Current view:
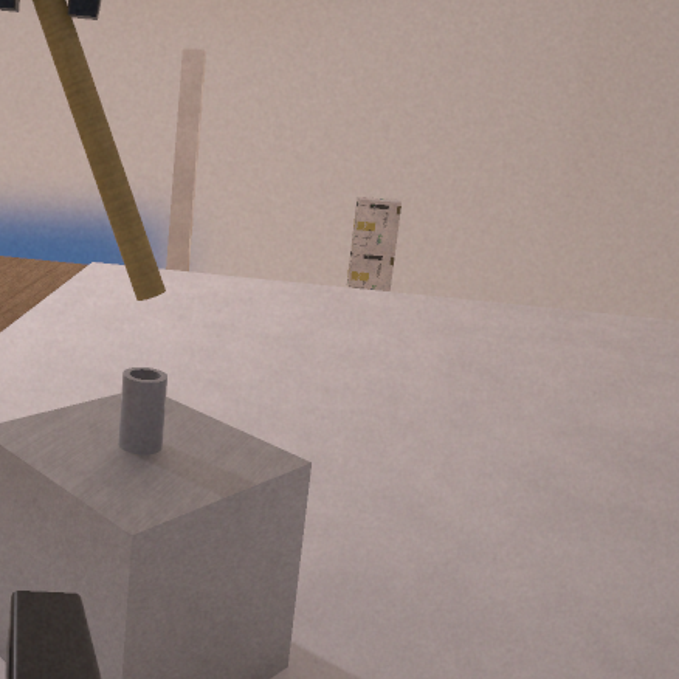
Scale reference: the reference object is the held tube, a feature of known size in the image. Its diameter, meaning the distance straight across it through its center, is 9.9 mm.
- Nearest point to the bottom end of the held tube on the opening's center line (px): (150, 296)
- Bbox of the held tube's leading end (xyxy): [136, 289, 165, 300]
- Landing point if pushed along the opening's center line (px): (145, 372)

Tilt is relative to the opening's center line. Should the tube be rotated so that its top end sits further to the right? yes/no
yes

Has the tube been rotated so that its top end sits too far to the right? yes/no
no
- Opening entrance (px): (145, 374)
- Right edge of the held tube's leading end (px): (165, 290)
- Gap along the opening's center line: 26.5 mm
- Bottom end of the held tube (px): (151, 295)
